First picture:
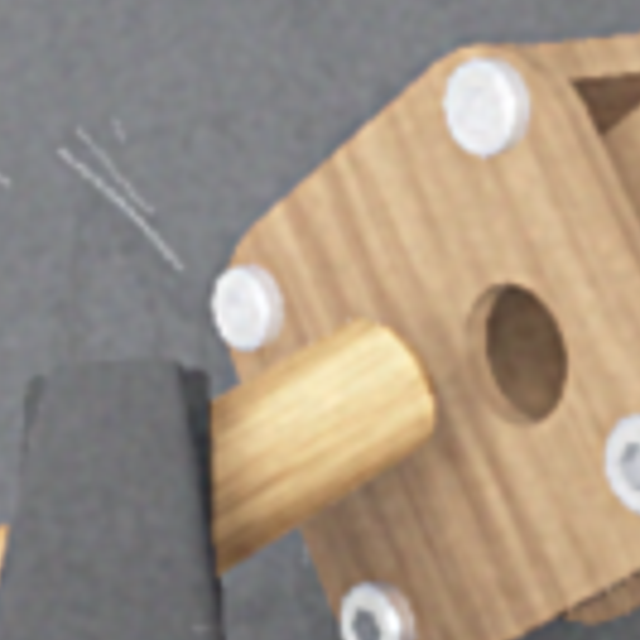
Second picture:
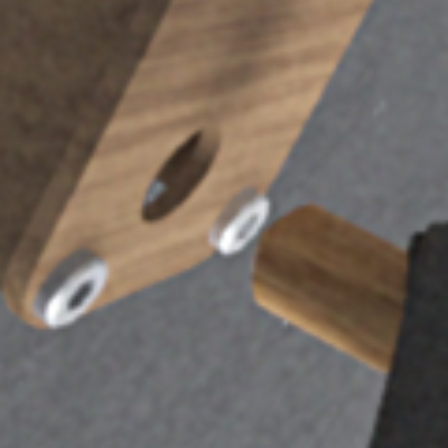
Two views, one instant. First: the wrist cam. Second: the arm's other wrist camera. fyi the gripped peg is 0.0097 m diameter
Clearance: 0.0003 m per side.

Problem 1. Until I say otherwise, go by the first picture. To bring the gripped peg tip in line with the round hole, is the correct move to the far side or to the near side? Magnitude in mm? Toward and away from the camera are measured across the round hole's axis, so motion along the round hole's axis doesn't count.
0 mm
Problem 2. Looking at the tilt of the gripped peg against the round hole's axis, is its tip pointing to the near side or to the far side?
near side
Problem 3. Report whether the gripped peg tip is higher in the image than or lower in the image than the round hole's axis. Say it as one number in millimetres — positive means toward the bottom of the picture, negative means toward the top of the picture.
-1
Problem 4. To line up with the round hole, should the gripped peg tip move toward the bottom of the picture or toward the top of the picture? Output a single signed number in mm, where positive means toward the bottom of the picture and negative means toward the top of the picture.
+1
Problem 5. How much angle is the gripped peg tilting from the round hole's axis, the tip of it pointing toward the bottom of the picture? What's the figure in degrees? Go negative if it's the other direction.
-17
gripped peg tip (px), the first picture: (404, 371)
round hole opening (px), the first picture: (514, 354)
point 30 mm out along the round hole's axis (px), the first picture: (173, 430)
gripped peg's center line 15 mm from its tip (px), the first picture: (230, 478)
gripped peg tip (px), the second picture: (278, 248)
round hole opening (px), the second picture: (182, 174)
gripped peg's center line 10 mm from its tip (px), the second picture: (365, 295)
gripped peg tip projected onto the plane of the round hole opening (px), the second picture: (182, 178)
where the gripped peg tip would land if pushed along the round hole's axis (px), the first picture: (517, 346)
